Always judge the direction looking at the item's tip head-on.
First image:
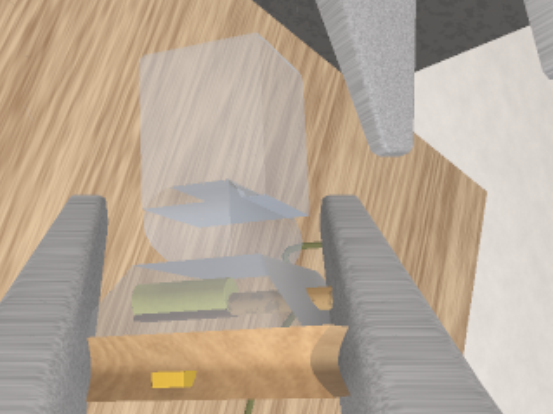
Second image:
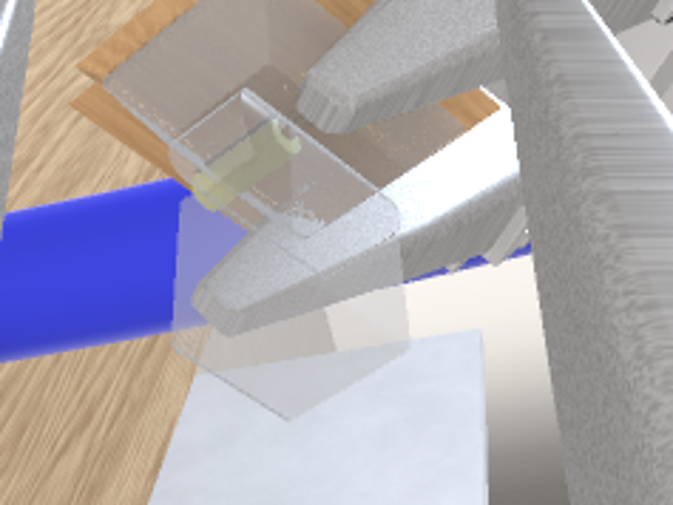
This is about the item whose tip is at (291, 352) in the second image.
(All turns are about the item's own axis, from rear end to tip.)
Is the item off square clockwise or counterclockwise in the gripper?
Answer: clockwise
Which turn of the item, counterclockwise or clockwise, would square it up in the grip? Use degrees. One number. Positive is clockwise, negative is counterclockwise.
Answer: -24.4
